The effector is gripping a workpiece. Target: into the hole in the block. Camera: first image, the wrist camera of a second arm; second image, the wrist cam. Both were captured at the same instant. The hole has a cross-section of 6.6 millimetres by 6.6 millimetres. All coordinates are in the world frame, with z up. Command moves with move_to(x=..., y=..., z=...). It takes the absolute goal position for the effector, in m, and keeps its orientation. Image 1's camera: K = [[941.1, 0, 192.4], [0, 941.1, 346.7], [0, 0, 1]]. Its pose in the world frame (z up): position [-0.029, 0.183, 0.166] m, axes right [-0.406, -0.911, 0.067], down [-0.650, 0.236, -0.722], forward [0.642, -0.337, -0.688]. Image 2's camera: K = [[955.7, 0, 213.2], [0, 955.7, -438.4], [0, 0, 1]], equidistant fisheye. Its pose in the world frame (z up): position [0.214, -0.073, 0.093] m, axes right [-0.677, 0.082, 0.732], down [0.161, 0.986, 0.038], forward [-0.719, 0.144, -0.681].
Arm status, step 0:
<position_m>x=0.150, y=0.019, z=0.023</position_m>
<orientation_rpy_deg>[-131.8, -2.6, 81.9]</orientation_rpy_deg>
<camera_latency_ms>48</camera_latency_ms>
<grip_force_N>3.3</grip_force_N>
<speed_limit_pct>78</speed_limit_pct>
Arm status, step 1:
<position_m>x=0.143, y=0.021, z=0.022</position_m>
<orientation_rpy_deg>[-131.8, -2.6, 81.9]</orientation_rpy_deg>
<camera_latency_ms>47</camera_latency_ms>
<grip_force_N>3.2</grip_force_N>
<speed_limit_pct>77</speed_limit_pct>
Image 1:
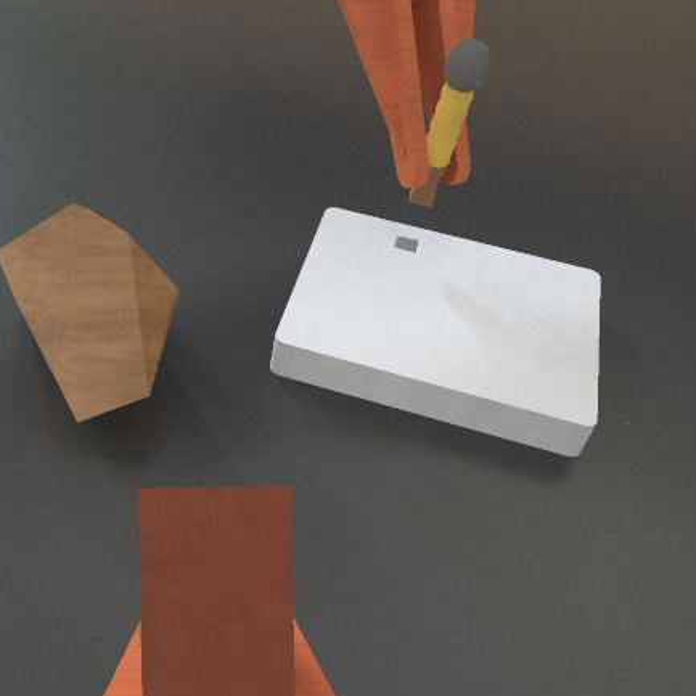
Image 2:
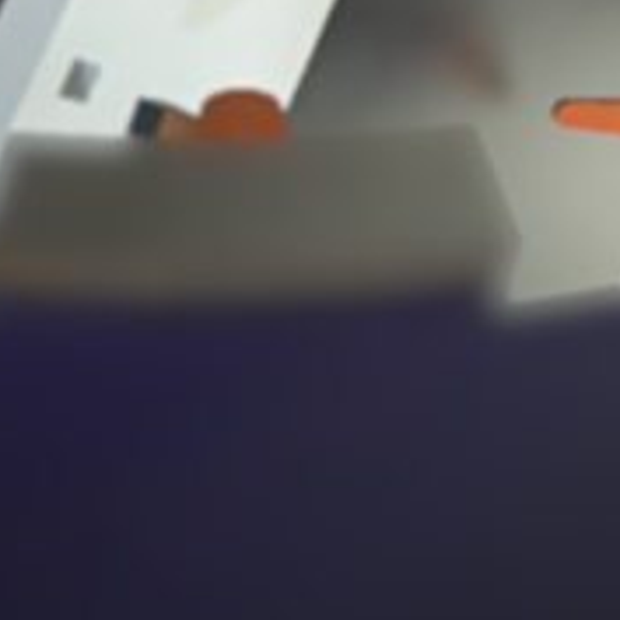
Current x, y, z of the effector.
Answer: x=0.143, y=0.021, z=0.022

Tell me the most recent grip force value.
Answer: 3.2 N
